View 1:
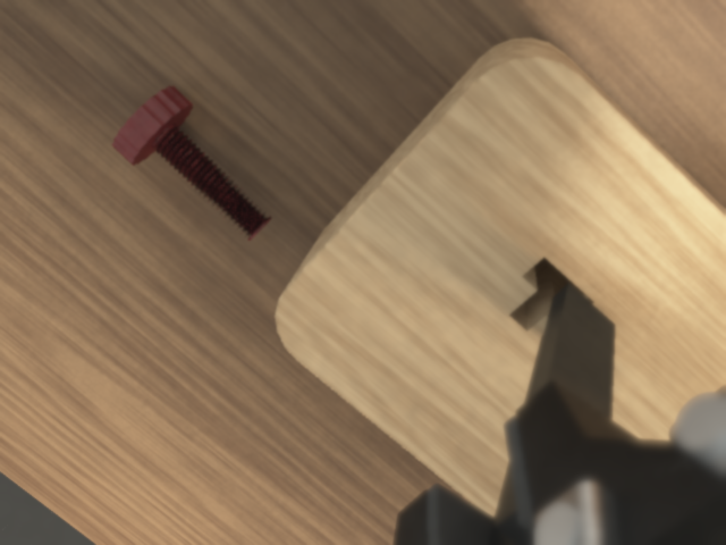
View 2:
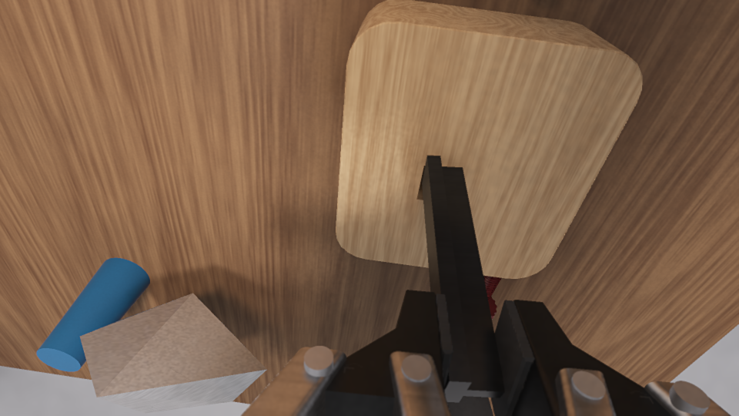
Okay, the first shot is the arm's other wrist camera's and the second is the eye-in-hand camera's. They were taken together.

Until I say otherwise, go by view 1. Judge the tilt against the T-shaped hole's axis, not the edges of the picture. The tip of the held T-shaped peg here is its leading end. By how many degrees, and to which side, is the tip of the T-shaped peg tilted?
8° to the right
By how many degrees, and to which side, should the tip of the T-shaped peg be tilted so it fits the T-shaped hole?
8° to the left
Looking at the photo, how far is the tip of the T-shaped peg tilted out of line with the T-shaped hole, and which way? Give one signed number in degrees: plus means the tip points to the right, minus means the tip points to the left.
8°
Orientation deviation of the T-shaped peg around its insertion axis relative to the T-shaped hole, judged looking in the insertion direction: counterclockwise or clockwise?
counterclockwise
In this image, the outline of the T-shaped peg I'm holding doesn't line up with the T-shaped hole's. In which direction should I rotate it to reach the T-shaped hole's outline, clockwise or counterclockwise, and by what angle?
Clockwise, 3°.
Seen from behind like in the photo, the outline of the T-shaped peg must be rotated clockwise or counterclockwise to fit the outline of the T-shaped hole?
clockwise
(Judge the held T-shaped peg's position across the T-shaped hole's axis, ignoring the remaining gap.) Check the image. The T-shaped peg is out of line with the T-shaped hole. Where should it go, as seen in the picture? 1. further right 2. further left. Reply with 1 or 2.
2
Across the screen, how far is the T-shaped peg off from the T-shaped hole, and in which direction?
4.1 mm to the right
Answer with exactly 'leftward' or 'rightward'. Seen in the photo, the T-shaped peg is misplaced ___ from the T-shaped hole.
rightward
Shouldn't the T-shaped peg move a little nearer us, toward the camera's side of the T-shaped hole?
Yes
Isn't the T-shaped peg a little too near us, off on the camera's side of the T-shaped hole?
No
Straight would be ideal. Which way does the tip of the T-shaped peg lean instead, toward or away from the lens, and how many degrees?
Away from the lens, 5°
